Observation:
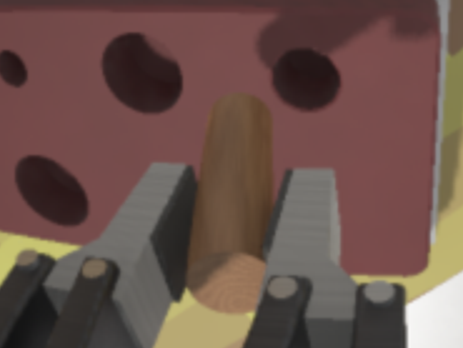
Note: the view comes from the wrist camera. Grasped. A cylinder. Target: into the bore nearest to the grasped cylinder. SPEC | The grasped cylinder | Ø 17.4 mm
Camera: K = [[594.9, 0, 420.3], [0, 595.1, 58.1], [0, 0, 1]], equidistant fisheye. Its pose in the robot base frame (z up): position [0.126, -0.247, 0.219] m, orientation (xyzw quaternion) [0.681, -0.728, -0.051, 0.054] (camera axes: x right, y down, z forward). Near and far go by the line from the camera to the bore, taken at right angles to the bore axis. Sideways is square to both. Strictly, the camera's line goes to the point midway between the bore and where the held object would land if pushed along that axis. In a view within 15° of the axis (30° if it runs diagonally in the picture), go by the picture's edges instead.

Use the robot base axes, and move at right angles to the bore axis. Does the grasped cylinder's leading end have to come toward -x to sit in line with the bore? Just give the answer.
yes

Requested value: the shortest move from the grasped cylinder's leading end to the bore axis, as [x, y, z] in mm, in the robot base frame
[-1.5, -13.6, -0.1]

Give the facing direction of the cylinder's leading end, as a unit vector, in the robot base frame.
[0.31, 0.19, -0.93]

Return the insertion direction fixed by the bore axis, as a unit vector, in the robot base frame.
[0.30, -0.03, -0.95]

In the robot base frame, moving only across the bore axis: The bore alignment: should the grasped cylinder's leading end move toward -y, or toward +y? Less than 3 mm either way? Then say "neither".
-y

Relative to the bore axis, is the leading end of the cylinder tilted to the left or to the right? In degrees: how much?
left, 11°

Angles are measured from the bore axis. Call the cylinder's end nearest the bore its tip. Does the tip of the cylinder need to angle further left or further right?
Further right
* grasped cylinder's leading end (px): (240, 121)
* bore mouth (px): (305, 80)
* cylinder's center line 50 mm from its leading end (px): (232, 254)
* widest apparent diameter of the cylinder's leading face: 64 px
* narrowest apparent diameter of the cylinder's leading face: 55 px
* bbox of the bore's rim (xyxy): [271, 49, 339, 110]
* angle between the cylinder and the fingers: 13°
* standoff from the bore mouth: 23.9 mm
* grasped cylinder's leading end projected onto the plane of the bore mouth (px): (260, 78)
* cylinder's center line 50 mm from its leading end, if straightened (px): (179, 253)
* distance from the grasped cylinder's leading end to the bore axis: 13.7 mm
